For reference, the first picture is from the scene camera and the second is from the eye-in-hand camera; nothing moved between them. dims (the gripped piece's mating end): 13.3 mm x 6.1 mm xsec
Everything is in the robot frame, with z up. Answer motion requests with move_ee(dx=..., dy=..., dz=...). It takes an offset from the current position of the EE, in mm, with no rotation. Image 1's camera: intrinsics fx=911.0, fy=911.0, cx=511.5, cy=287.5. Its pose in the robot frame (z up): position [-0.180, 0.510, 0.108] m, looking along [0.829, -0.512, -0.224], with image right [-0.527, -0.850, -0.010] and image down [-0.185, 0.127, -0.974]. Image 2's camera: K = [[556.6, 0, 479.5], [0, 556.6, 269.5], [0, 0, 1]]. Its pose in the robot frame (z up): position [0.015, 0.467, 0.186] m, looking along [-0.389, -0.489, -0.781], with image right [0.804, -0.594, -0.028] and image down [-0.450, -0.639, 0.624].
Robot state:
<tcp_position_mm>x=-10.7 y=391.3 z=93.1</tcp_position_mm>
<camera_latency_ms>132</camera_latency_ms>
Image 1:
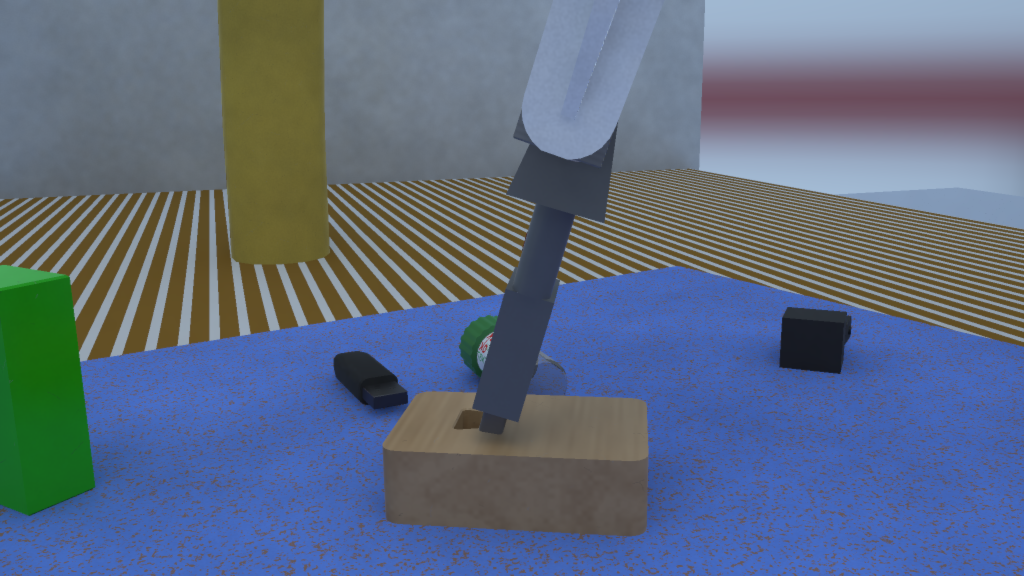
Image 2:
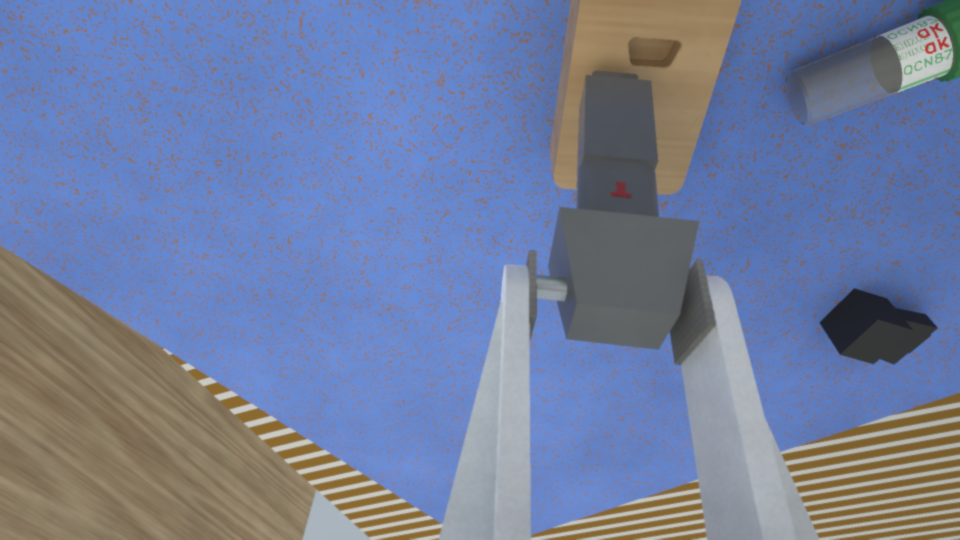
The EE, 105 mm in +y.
move_ee(dx=0.0, dy=105.0, dz=0.0)

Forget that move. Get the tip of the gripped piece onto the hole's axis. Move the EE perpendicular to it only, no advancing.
move_ee(dx=12.8, dy=-1.0, dz=0.0)
